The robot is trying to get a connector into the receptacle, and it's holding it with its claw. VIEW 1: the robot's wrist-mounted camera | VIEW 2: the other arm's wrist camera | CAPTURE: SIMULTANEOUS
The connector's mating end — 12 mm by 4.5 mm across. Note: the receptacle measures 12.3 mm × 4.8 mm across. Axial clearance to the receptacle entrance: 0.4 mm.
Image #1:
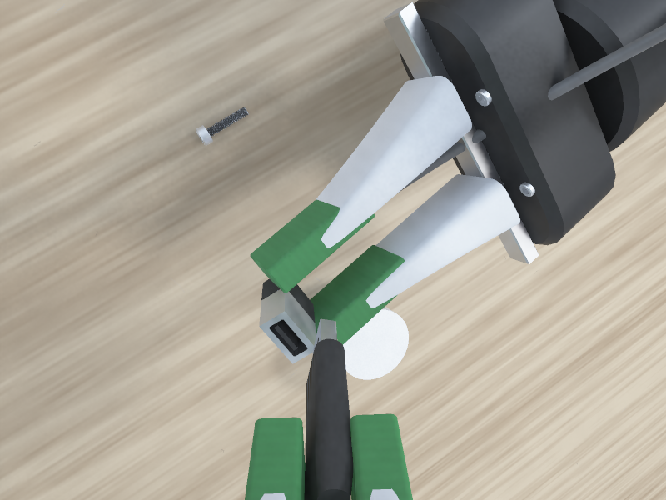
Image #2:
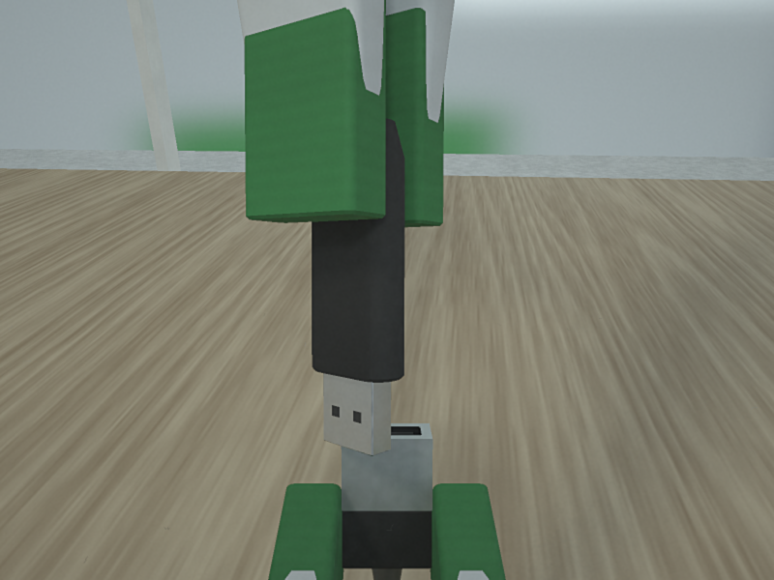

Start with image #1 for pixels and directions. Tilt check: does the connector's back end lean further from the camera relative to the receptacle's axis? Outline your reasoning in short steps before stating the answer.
If it were straight, the connector would be seen about 36° from end-on
It's seen about 38° from end-on
Its back end leans 38 - 36 = 2° further from the camera, so its tip points nearer to the camera
So: yes
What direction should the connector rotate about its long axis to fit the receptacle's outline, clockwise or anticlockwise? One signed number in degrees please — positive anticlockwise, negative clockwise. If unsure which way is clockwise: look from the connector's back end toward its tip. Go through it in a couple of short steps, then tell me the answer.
Across its tip, its midline runs from (316, 335) to (332, 337)
Matched to the receptacle, that would run from (317, 340) to (330, 333)
So it's rolled about 44° clockwise
So: 44
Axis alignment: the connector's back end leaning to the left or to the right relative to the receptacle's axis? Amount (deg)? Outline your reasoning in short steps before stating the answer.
Tip at (324, 336)
30 mm back along its center line: (326, 420)
If it were straight, that would be at (332, 417)
The difference has a component of 6.5 px to the left
At about 4.49 px/mm, that's 6.5 / 4.49 = 1.4 mm
Its back end leans asin(1.4 / 30) = 3° that way, so its tip points to the right
So: 3 deg left
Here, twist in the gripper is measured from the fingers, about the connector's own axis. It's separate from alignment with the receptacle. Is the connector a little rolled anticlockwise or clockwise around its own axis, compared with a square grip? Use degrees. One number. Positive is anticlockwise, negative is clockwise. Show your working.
Across its tip, its midline runs from (316, 335) to (332, 337)
Square in the fingers, that would run from (315, 337) to (332, 336)
So it's rolled about 12° clockwise
So: -12
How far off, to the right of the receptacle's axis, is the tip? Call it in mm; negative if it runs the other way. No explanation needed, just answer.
9.8
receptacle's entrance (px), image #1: (288, 338)
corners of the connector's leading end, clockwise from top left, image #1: (320, 318), (336, 320), (327, 354), (312, 352)
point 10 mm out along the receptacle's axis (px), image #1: (288, 361)
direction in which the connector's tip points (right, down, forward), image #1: [-0.03, -0.47, 0.88]
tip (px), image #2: (356, 445)
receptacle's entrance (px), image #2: (386, 430)
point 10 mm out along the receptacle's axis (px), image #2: (386, 376)
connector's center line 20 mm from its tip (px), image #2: (356, 325)
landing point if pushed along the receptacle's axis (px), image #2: (356, 447)
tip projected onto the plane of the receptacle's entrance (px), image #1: (324, 335)
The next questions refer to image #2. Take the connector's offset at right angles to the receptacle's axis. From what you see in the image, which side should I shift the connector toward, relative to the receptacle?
The right
